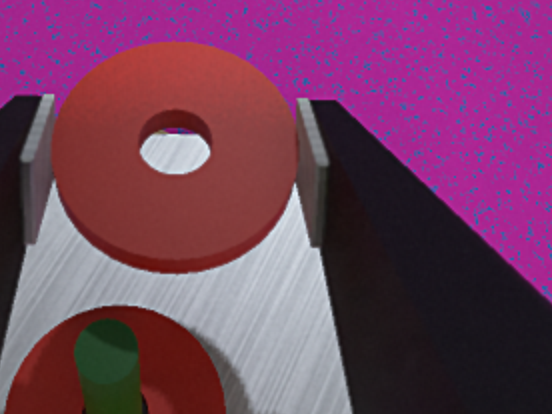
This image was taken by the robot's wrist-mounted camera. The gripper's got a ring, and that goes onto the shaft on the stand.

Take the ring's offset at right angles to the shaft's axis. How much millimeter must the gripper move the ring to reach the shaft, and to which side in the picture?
10 mm to the left
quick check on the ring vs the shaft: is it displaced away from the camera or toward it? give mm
away from the camera, 22 mm
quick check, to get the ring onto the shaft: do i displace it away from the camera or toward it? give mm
toward the camera, 22 mm
